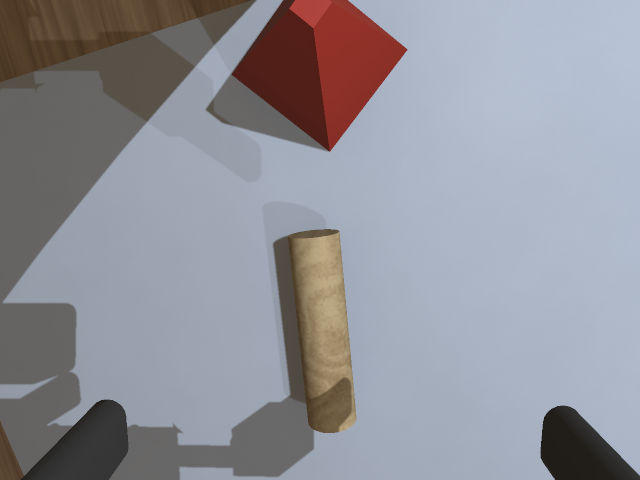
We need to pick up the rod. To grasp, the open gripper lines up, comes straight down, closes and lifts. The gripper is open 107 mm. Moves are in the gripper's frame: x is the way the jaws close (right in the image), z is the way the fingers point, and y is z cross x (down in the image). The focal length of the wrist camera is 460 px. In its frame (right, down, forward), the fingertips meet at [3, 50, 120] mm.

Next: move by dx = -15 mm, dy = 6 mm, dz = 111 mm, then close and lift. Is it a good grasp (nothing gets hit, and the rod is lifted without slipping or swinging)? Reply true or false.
true
